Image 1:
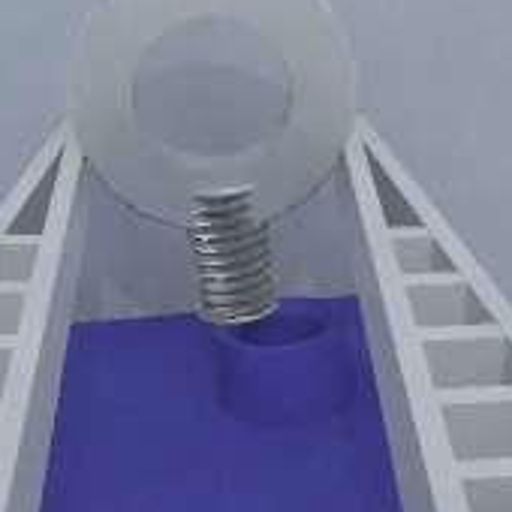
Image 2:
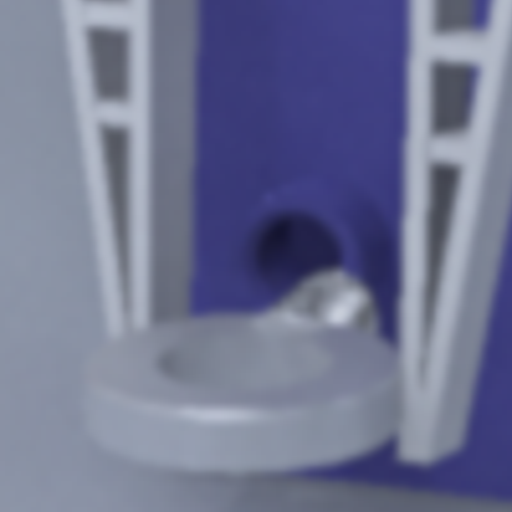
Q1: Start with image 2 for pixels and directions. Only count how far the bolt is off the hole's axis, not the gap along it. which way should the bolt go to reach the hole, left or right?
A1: left
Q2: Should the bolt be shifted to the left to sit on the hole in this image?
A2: Yes
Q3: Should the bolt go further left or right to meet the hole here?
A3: left
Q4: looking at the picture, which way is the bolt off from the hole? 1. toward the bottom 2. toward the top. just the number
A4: 1
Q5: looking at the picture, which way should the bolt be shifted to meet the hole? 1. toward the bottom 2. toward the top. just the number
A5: 2
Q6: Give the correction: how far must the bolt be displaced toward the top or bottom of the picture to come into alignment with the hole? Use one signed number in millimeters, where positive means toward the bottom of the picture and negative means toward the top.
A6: -4.1 mm
